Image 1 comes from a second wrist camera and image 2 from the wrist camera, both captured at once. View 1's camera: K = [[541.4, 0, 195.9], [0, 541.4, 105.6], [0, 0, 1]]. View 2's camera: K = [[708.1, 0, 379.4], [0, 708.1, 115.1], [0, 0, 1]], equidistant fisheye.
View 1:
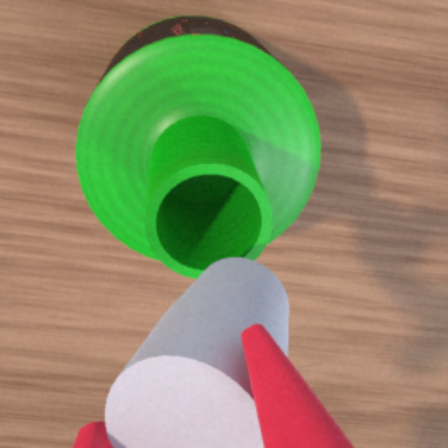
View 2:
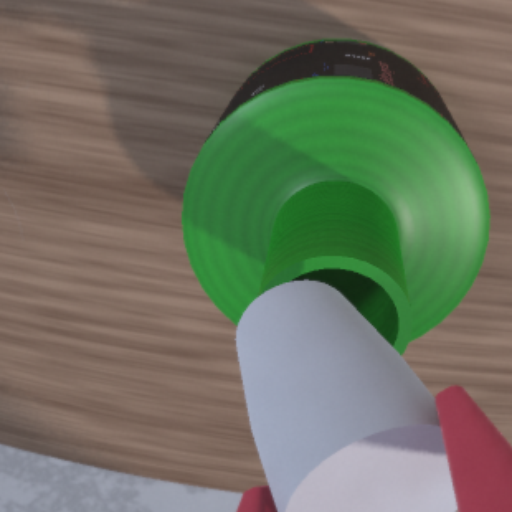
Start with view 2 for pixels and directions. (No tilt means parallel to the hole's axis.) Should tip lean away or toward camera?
away

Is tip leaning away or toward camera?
toward

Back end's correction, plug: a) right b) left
b

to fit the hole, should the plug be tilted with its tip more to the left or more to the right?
right

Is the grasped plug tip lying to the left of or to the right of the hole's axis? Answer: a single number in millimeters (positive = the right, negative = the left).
-6.4

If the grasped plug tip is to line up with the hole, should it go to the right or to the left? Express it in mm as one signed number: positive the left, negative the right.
-6.4

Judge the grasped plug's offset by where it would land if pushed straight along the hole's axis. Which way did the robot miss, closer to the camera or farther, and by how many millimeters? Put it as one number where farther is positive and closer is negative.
-8.7 mm

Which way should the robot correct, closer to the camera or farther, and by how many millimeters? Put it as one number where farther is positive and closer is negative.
+8.7 mm
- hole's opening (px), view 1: (209, 223)
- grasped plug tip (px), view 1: (241, 301)
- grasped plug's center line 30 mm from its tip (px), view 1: (199, 403)
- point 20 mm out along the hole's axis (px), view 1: (216, 272)
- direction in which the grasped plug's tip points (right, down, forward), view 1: [0.29, -0.18, 0.94]
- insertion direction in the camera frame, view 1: [-0.05, -0.26, 0.96]
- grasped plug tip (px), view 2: (295, 331)
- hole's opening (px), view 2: (333, 325)
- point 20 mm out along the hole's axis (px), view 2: (331, 391)
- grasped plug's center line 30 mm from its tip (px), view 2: (363, 462)
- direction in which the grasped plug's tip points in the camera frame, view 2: [-0.38, -0.32, 0.87]
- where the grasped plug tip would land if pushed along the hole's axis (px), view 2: (300, 282)
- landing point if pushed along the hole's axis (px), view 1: (232, 258)
